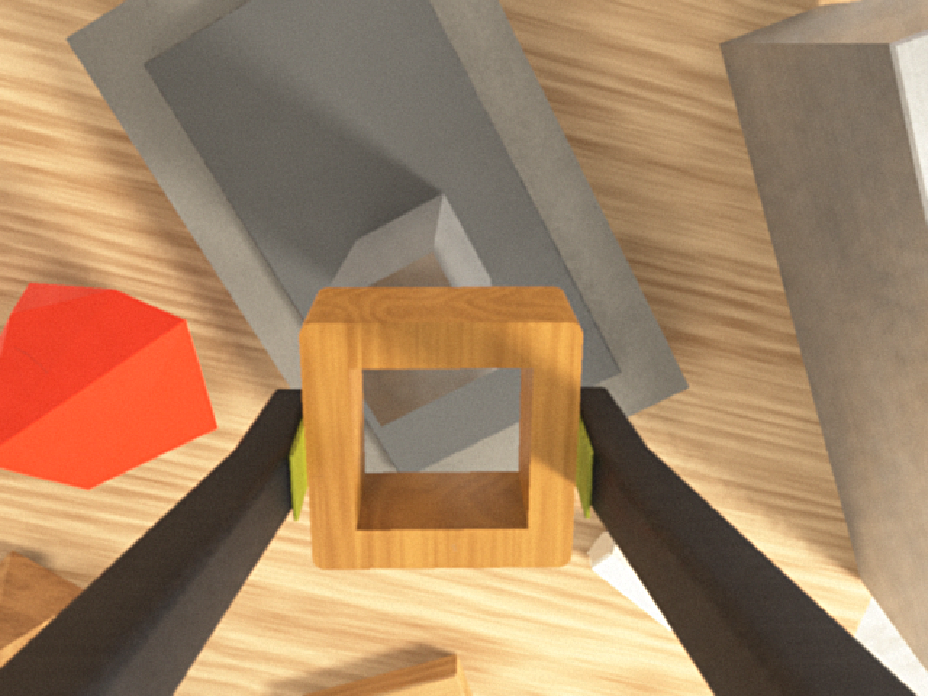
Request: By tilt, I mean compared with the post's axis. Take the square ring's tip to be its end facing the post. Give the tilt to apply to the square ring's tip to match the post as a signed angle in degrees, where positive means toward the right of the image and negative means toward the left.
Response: +2°

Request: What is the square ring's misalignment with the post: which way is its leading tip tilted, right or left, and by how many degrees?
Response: Left, 2 degrees

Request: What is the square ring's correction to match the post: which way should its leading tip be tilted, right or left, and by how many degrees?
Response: Right, 2 degrees

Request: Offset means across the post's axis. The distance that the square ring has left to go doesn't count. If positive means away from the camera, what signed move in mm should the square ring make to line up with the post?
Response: -6.0 mm

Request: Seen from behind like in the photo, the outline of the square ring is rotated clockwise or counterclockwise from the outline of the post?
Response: clockwise

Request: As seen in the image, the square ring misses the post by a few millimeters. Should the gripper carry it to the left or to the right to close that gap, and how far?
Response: To the left, 7.1 mm

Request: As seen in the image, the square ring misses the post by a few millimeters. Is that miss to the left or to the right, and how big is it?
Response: To the right, 7.1 mm

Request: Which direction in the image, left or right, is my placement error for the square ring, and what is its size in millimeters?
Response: Right, 7.1 mm
